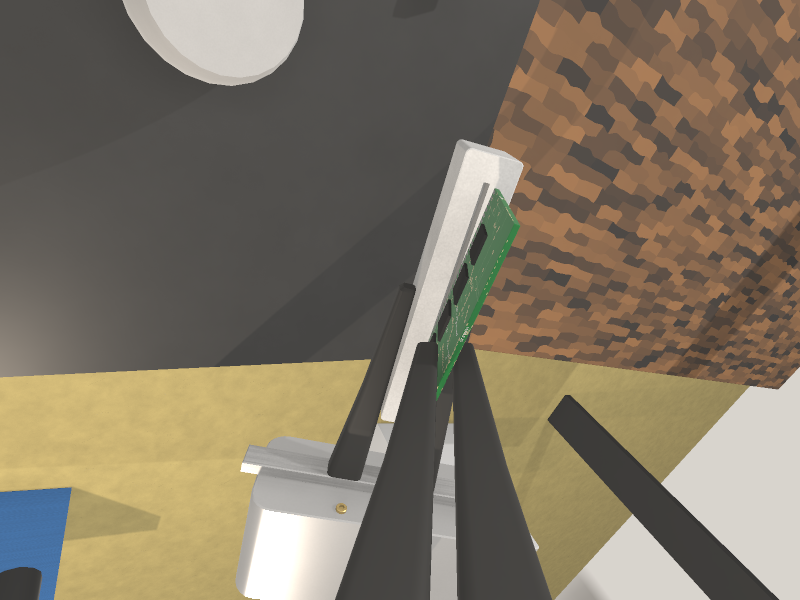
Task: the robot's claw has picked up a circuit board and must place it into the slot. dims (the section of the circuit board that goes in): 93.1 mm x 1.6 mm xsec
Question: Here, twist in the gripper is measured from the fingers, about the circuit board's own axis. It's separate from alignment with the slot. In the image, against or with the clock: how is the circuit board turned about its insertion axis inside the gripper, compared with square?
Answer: with the clock
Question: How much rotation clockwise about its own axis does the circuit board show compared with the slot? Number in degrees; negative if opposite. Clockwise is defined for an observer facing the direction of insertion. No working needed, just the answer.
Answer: 4
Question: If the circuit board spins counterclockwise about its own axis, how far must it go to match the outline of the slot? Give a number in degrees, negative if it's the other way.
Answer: 4
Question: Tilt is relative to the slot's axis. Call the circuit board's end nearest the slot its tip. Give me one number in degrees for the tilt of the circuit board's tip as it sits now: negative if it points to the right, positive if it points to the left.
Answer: -6°
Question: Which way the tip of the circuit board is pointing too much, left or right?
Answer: It points too much to the right.
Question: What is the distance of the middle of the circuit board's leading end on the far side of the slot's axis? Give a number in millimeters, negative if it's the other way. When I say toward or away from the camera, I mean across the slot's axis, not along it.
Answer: 0.1
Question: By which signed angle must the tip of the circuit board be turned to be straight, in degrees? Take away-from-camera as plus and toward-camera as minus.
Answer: -4°
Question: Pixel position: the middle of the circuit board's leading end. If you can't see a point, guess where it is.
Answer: [444, 308]
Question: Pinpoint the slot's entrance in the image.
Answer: [443, 305]
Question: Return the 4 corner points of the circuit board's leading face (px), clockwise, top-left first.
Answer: [491, 194], [496, 196], [406, 399], [403, 398]
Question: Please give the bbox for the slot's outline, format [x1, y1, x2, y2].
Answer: [408, 187, 488, 398]
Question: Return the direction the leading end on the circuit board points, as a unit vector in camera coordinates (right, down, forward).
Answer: [0.09, -0.41, 0.91]
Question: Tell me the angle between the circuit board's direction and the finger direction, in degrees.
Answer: 0°
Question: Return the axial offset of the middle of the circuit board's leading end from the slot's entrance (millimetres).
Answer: 2.4 mm
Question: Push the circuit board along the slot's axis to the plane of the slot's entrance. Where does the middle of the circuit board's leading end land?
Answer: [443, 305]
